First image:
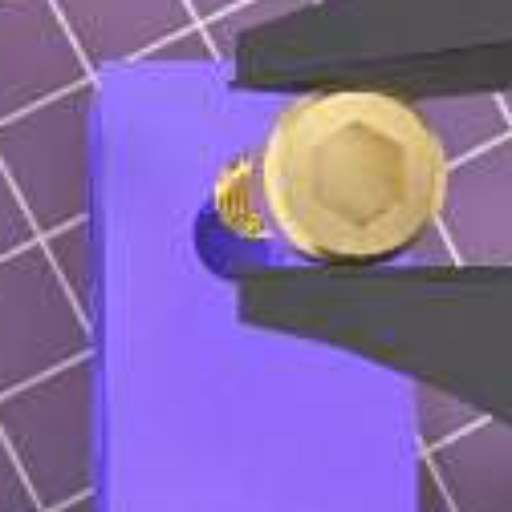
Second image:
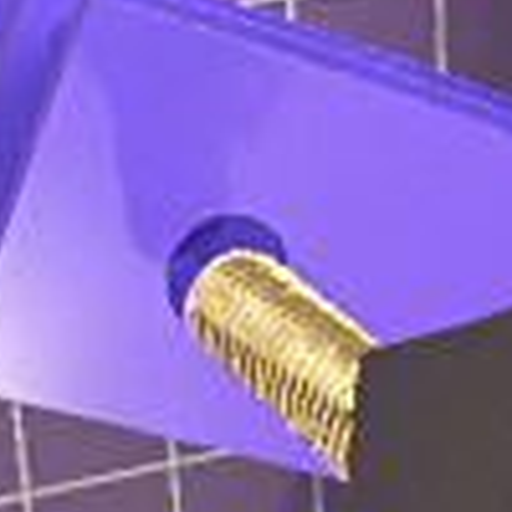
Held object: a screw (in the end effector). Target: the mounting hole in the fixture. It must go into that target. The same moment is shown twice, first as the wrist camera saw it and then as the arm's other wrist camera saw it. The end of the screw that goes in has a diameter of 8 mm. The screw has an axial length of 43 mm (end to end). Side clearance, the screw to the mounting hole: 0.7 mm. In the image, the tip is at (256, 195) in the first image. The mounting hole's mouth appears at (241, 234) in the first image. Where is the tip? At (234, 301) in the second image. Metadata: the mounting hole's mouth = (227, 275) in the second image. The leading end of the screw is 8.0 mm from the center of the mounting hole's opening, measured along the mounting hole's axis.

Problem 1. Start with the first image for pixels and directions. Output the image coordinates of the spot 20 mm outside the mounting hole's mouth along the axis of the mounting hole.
(276, 205)
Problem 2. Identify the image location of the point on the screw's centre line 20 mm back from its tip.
(295, 187)
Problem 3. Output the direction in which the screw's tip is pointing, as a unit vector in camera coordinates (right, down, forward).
[0.03, -0.02, 1.00]
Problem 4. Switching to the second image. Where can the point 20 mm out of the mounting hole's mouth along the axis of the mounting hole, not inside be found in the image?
(331, 379)
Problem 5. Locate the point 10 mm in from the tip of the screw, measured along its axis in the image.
(301, 359)
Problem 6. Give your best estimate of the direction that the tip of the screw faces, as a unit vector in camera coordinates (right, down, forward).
[-0.35, -0.51, 0.79]
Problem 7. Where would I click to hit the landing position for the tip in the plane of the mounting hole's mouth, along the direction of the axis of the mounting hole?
(196, 263)
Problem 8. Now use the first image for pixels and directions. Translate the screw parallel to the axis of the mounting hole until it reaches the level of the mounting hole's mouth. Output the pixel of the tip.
(243, 207)
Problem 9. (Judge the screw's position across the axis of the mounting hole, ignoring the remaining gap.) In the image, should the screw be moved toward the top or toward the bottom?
Bottom
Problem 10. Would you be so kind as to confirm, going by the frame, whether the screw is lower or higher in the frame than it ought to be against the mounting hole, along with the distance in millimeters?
Higher, 2.6 mm
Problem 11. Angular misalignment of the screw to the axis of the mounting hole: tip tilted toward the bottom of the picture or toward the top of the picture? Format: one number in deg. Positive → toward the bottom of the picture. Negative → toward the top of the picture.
-7
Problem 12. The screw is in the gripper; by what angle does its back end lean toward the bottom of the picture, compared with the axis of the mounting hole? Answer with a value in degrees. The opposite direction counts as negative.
7
